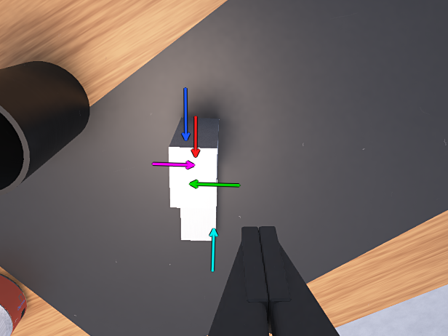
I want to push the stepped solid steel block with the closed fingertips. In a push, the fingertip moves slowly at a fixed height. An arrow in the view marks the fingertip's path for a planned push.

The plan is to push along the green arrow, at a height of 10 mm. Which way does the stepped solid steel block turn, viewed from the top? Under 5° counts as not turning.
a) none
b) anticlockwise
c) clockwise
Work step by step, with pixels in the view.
The push goes from (238, 185) to (190, 183).
In the view, it goes mostly left.
The center of mass is at (197, 171). Projected to the push's height, it's at (199, 162).
The push's line passes below the center of mass.
Pushing left, below the center of mass, turns it clockwise.
Answer: c
